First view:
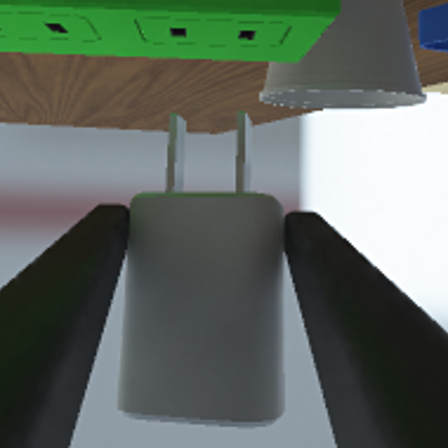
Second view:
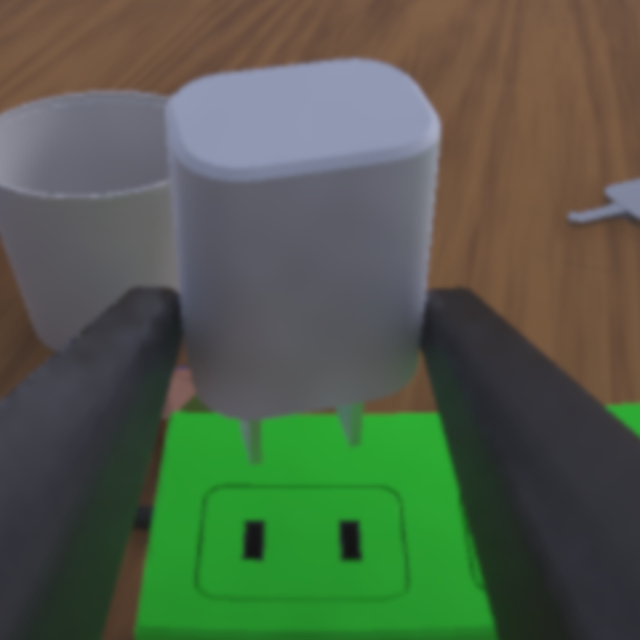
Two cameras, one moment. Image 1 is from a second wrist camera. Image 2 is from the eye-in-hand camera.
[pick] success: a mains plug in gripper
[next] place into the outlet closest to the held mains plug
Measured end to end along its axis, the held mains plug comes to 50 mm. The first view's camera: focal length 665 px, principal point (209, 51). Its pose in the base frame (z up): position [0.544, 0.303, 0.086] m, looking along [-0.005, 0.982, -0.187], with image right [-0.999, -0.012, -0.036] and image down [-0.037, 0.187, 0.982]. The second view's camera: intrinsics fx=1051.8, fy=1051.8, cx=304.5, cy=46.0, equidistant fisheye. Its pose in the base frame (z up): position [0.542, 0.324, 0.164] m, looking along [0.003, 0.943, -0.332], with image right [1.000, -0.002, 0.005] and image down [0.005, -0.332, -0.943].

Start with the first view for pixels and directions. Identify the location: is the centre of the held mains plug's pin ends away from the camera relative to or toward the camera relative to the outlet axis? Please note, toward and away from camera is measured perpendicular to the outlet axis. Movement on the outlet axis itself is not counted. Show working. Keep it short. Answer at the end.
The first view: tip at (210, 115), outlet at (212, 33)
The second view: tip at (300, 439), outlet at (302, 540)
Let g be the gap along the axis, d the offset away from the first view's camera, and s the offset to the right in the first view
s ≈ 0.2 mm
In the first view it looks 15.3 mm out along the axis: 0.98 g + 0.21 d = 15.3
In the second view it looks 13.1 mm out along the axis: 0.69 g + 0.72 d - 0.01 s = 13.1
Solving: g = 14.7 mm, d = 4.1 mm
Answer: away
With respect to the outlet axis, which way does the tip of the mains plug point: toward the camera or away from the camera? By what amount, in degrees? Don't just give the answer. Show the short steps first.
If it were straight, the mains plug would be seen about 85° from end-on
It's seen about 76° from end-on
Its tail end leans 85 - 76 = 9° toward the camera, so its tip points away from the camera
Answer: away, 9°
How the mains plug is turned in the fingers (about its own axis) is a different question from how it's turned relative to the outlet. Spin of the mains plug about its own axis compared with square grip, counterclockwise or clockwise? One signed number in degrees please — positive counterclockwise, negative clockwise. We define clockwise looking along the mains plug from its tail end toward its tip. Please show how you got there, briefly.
Across its tip, its midline runs from (174, 116) to (248, 114)
Square in the fingers, that would run from (173, 114) to (248, 116)
So it's rolled about 14° counterclockwise
Answer: 14
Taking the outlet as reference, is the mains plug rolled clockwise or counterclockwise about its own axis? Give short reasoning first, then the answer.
Across its tip, its midline runs from (174, 116) to (248, 114)
Matched to the outlet, that would run from (173, 114) to (248, 116)
So it's rolled about 14° counterclockwise
Answer: counterclockwise
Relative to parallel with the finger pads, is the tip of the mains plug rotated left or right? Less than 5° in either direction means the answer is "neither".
neither
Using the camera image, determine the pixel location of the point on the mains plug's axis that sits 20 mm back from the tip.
(207, 225)
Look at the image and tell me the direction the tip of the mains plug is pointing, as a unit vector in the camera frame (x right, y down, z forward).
[0.03, -0.94, 0.34]
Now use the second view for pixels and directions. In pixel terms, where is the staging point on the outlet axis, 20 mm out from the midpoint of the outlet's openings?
(302, 428)
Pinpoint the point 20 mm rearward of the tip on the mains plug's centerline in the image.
(300, 327)
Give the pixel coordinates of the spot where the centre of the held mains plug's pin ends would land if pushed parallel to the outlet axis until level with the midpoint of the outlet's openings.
(300, 519)
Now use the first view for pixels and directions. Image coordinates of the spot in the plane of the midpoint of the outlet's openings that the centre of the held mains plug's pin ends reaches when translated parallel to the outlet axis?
(213, 38)
